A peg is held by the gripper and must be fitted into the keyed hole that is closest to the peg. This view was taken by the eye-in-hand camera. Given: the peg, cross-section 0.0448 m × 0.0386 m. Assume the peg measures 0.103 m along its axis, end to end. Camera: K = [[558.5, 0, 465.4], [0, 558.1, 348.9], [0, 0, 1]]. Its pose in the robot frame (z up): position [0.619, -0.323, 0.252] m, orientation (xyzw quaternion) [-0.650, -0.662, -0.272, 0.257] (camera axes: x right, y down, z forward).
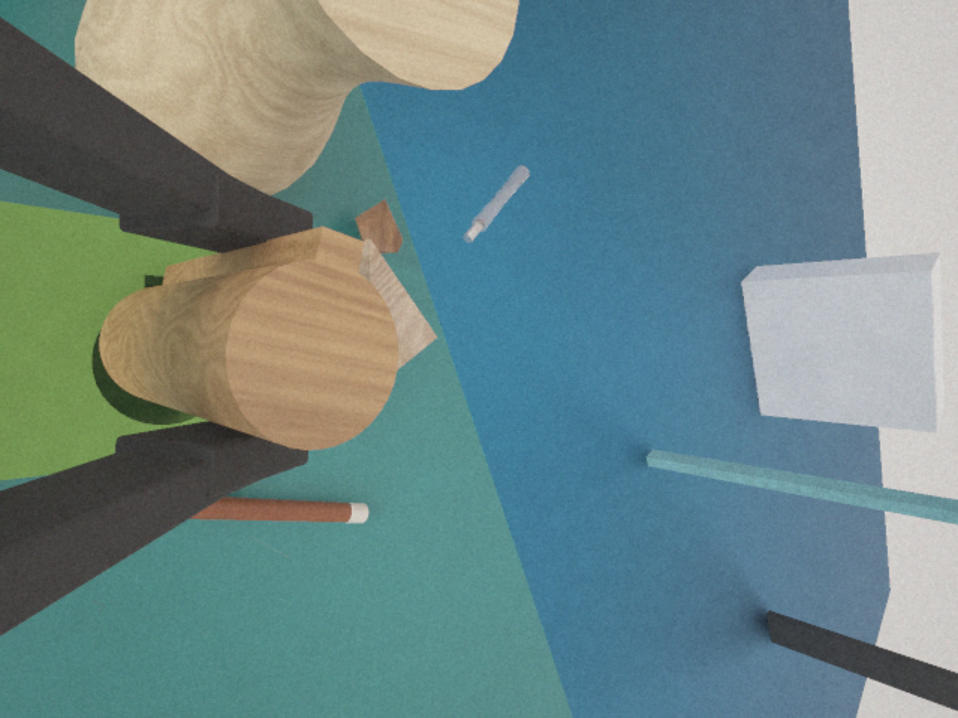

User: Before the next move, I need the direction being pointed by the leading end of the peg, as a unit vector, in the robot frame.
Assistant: [0.00, 0.00, -1.00]
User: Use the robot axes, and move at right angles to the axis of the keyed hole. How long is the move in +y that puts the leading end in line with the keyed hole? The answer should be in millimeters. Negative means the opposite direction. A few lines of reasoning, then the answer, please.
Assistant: Move down in the image ≈ 5.4 mm, along [1.00, -0.10, 0.00]
Move away from the camera ≈ 1.6 mm, along [0.10, 1.00, 0.00]
y: 5.4 × -0.1 + 1.6 × 1.0 = 1.1 mm
Final answer: 1.1
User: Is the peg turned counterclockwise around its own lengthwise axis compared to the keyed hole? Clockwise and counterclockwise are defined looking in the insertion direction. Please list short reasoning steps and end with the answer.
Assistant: Across its leading end, its midline runs from [153, 410] to [180, 279]
Matched to the keyed hole, that would run from [165, 410] to [168, 277]
So it's rolled about 10° clockwise
Final answer: no
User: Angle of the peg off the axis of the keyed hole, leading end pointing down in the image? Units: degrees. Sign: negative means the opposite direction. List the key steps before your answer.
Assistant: Leading end at [166, 343]
50 mm back along its center line: [223, 347]
If it were straight, that would be at [223, 347]
The difference has a component of 0.6 px down in the image
At about 3.69 px/mm, that's 0.6 / 3.69 = 0.2 mm
Its back end leans asin(0.2 / 50) = 0° that way
Final answer: 0
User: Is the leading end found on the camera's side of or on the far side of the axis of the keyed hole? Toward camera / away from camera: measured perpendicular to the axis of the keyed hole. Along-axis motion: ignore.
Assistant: camera's side
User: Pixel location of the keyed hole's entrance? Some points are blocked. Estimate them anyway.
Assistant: [168, 360]
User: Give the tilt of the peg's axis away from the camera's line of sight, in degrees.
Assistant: 16°
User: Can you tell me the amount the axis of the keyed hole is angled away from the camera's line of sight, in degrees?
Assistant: 16°
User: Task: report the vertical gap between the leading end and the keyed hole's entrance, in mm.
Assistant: 1.6 mm
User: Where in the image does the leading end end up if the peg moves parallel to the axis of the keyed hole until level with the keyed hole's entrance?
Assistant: [165, 343]
